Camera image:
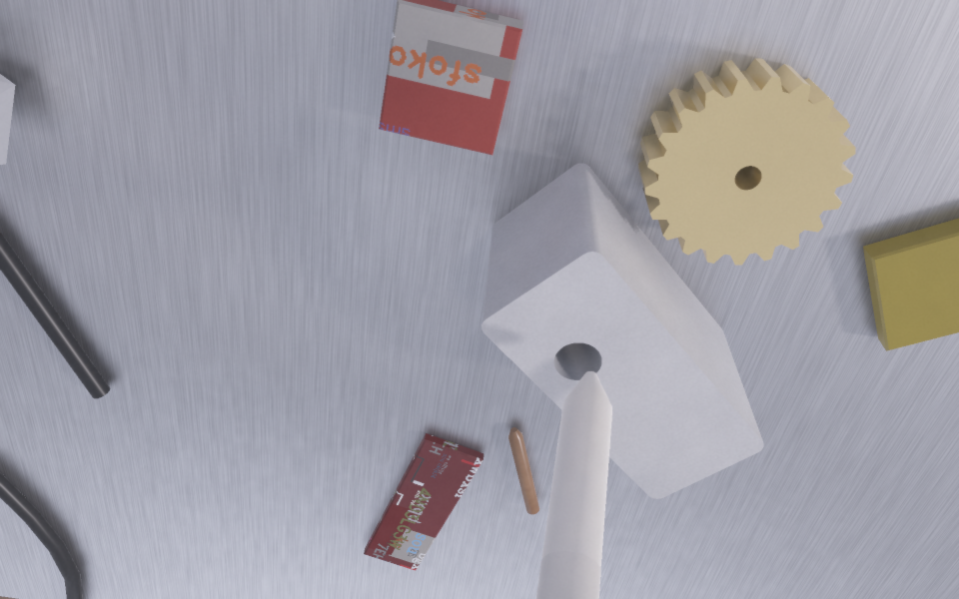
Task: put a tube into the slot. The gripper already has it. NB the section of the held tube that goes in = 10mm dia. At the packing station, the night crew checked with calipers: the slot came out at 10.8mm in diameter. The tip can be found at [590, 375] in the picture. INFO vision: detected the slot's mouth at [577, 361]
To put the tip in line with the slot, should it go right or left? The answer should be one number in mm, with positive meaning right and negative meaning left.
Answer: -2.6
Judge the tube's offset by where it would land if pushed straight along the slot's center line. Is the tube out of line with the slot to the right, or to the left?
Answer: right
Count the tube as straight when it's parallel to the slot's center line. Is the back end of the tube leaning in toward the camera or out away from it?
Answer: away
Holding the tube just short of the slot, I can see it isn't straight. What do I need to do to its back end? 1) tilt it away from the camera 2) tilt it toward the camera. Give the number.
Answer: 2
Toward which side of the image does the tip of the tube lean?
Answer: Right
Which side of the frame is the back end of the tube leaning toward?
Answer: Left
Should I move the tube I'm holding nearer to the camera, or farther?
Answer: I should move it farther.
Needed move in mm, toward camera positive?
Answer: -3.5 mm
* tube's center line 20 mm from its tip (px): [582, 451]
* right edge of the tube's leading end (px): [596, 375]
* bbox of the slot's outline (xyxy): [554, 342, 602, 380]
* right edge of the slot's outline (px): [602, 360]
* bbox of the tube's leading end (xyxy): [585, 371, 596, 379]
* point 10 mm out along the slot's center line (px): [580, 390]
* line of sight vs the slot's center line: 38°
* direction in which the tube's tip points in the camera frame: [0.19, -0.66, 0.73]
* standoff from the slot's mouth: 9.4 mm
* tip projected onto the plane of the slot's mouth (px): [588, 348]
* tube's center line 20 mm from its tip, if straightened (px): [597, 442]
